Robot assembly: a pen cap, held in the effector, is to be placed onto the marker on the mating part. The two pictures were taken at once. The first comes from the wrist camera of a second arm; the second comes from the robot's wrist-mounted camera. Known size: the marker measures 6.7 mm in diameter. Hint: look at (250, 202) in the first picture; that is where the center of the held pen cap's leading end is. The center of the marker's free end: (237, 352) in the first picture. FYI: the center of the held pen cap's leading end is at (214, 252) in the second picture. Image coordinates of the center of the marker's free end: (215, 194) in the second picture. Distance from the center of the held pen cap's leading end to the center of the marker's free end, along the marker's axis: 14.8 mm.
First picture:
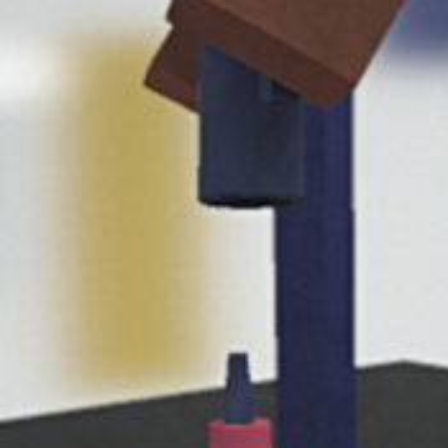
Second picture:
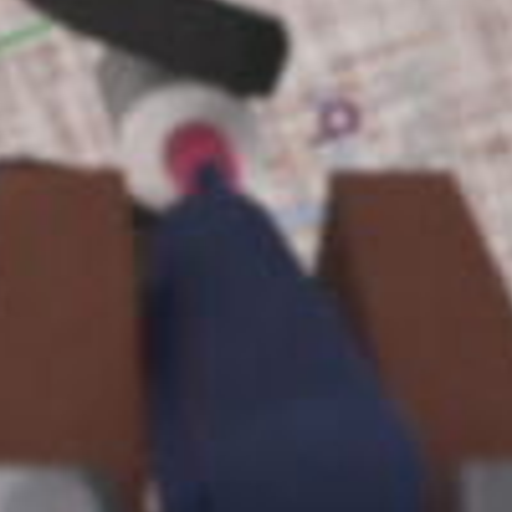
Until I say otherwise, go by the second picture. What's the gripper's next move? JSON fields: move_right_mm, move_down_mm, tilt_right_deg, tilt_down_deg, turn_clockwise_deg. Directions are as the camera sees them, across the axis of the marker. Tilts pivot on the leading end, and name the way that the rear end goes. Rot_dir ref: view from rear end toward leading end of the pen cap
{"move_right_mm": 1.8, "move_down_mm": -1.1, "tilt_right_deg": 0, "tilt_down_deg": 0, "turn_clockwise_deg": 0}
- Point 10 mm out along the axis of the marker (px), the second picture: (230, 223)
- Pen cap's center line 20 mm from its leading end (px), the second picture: (251, 339)
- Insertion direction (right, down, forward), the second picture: [0.01, -0.34, 0.94]
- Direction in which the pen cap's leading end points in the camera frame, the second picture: [0.01, -0.34, 0.94]
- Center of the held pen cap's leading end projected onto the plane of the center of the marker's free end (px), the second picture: (194, 206)
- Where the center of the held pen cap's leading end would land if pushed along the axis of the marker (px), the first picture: (252, 353)
